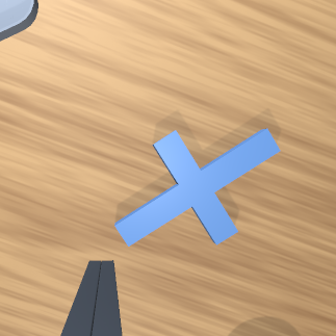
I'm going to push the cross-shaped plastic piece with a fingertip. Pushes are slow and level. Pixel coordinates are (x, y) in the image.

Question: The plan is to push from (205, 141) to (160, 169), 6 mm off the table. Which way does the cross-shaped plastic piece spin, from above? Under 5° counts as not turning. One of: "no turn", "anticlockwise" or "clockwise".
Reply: anticlockwise
